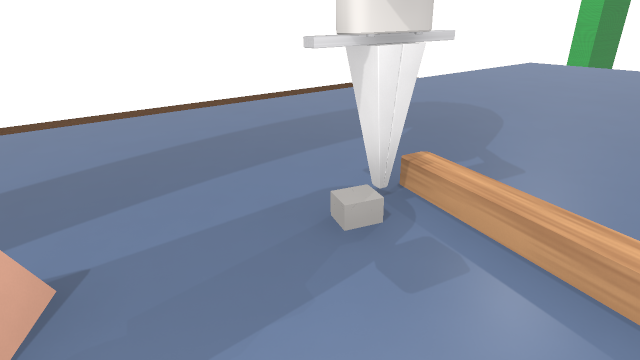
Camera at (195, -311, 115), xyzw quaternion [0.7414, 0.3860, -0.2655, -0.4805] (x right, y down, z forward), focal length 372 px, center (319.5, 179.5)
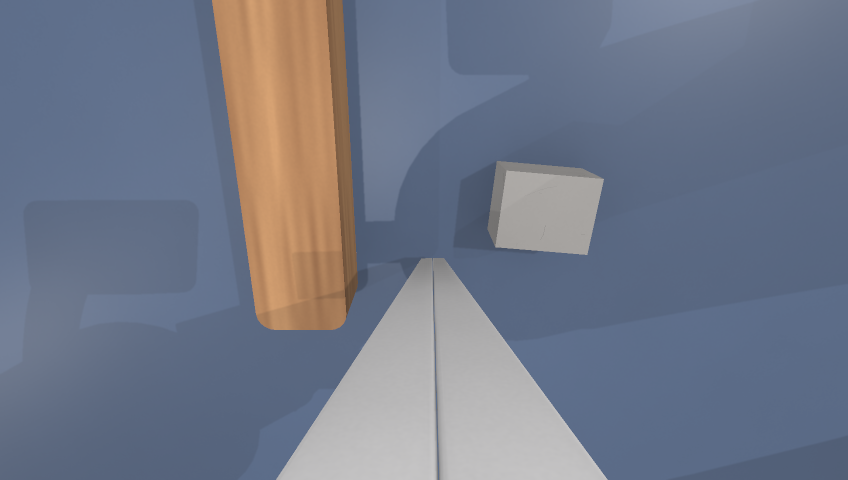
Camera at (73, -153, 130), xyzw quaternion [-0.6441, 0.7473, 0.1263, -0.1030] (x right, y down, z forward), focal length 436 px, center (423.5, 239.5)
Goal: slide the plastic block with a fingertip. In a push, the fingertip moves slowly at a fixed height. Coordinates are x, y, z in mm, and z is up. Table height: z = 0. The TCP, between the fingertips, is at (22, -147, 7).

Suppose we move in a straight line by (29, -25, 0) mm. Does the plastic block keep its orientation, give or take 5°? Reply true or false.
false

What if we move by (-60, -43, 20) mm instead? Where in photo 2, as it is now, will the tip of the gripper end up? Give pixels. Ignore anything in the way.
(605, 461)
